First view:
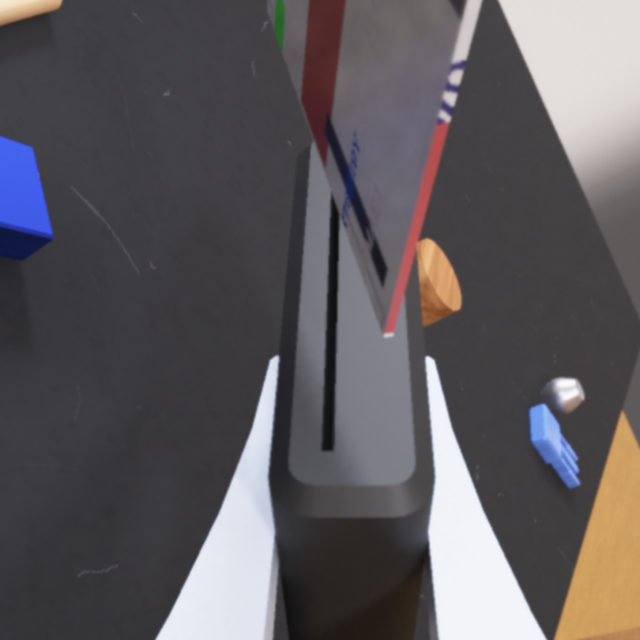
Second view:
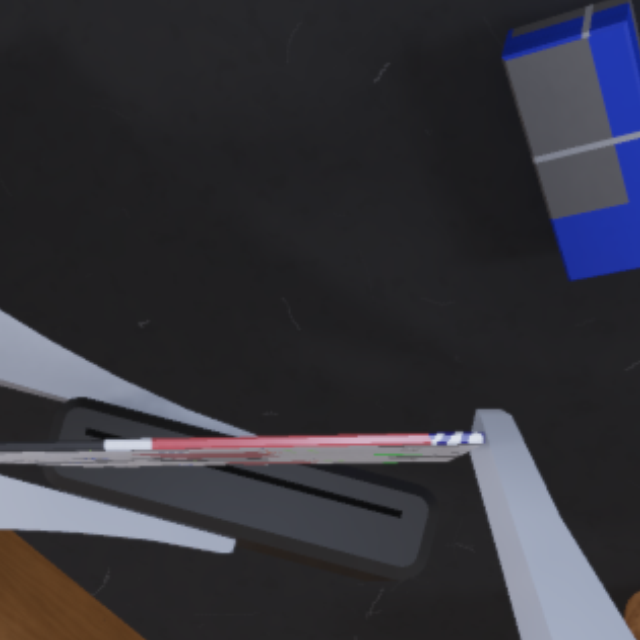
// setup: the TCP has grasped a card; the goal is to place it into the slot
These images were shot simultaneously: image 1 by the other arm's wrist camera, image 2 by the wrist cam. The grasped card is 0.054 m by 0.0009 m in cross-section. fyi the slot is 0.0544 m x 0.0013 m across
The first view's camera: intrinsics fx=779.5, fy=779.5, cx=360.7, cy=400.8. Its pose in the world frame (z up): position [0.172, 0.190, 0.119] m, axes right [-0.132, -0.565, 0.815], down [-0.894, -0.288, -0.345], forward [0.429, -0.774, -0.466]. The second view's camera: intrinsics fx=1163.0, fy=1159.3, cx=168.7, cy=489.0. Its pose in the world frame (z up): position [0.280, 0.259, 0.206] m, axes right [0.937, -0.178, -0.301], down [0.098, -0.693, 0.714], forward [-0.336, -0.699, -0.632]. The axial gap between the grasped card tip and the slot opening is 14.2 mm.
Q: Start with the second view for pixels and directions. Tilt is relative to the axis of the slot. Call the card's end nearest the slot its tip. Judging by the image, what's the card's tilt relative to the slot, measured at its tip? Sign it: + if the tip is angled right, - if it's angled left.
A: 8°
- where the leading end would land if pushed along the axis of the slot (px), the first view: (322,253)
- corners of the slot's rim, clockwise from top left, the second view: (92,429), (396,509), (394,516), (90,436)
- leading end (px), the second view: (267,461)
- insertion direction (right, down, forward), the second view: [0.06, 0.08, 0.99]
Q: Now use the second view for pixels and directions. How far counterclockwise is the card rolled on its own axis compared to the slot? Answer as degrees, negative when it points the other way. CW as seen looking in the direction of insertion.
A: +15
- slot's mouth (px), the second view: (241,472)
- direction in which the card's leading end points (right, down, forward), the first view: [-0.14, 0.57, 0.81]
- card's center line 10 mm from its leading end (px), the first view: (328,64)
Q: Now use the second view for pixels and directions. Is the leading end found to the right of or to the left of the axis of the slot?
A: right
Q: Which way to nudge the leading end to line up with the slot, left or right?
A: left
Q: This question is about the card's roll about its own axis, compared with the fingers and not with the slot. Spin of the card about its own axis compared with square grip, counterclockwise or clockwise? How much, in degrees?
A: counterclockwise, 1°
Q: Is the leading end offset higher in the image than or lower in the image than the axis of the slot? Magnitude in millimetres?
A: higher, 0.3 mm
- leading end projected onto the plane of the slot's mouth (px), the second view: (265,470)
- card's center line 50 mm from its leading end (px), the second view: (215,454)
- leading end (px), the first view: (319,148)
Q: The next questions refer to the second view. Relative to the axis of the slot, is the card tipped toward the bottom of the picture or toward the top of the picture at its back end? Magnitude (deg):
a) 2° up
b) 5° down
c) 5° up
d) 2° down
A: b
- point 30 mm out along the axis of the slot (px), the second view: (243,451)
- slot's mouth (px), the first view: (333,272)
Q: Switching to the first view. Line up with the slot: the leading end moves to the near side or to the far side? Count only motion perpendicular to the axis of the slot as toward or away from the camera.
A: near side
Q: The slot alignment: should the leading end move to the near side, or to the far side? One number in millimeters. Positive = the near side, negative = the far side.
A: +3.7
